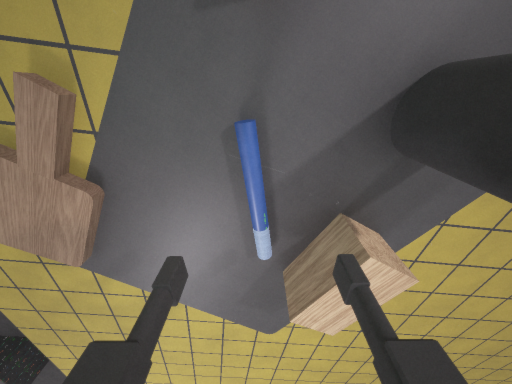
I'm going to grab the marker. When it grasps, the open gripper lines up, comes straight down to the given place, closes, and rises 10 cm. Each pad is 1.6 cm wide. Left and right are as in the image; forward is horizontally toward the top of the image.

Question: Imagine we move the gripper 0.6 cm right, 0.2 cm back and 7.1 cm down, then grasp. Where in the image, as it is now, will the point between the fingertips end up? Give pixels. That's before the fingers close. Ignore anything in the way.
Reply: (264, 205)

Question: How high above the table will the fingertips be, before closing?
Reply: 0.5 cm

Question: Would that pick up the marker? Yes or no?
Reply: Yes
